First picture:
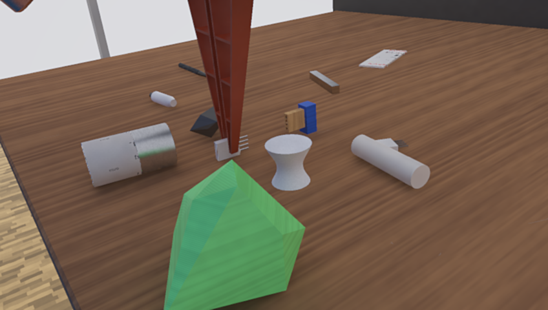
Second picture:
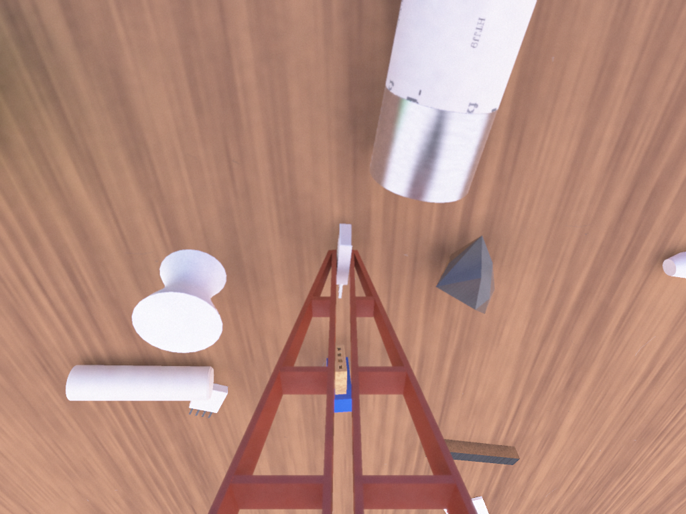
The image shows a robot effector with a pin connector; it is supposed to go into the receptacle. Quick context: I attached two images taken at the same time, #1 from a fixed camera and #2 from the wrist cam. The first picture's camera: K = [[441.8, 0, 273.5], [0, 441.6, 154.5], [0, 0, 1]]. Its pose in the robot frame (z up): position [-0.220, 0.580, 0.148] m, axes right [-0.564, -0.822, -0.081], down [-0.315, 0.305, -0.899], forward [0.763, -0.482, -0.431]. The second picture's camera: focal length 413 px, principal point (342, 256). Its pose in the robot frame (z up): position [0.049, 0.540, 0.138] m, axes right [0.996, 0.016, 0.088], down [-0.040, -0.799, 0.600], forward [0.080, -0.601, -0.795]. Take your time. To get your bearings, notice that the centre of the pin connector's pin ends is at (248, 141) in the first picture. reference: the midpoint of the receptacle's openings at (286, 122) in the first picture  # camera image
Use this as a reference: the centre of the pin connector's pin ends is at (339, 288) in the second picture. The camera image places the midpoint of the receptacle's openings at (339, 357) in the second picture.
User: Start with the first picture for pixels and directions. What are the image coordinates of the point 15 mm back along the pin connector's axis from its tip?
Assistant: (230, 147)
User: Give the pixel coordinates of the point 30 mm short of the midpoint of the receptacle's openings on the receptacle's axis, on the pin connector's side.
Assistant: (255, 133)
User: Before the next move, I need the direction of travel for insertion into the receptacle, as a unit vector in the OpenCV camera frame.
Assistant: [0.82, -0.30, 0.48]
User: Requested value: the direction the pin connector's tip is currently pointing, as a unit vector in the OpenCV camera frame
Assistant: [0.86, -0.28, 0.43]
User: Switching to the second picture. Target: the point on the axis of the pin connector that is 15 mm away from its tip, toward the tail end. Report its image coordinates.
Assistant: (342, 260)
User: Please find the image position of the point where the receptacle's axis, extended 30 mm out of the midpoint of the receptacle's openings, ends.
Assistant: (340, 311)
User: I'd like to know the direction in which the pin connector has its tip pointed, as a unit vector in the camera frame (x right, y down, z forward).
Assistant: [-0.08, 0.80, 0.60]
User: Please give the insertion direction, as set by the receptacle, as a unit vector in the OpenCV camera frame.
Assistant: [-0.02, 0.80, 0.60]
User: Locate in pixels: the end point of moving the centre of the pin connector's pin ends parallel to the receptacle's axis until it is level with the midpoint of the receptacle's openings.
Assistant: (339, 348)
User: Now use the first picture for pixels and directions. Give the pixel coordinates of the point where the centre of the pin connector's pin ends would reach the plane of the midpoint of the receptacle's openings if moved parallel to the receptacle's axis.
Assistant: (286, 128)
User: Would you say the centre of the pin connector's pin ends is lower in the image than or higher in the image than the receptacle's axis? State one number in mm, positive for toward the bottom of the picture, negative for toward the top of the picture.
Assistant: 4.6
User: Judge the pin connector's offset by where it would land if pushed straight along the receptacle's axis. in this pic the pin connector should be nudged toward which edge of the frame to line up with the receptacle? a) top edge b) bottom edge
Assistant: a
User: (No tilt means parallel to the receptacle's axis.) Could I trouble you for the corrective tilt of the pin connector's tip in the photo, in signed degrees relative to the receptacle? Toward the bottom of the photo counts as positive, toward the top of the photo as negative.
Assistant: -1.8°
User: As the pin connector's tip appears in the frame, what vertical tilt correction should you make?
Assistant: Tip tilted up
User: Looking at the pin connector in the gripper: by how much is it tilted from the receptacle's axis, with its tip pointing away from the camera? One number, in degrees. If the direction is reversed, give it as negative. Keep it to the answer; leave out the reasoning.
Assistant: -3.4
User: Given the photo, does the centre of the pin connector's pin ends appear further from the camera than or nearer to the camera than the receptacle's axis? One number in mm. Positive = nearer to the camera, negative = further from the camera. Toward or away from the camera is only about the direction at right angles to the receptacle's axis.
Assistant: -2.3
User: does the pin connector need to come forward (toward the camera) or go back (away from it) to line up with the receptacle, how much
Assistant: forward, 2.3 mm
